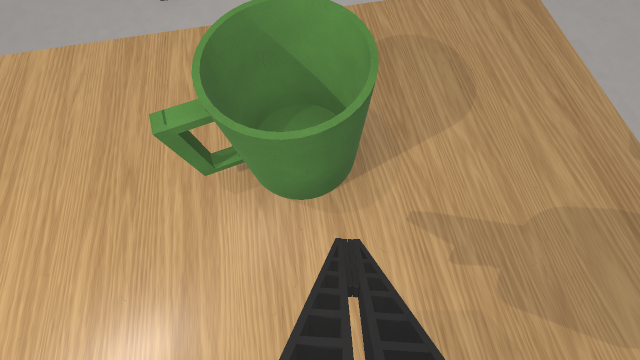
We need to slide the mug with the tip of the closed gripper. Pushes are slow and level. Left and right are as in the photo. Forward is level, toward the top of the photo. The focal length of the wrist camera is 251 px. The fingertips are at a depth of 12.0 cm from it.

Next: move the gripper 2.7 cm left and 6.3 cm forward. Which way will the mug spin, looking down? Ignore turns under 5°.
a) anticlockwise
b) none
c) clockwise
b

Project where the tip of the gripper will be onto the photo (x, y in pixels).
[296, 128]

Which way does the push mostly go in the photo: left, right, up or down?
up

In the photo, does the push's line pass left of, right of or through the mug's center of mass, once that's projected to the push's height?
Through it
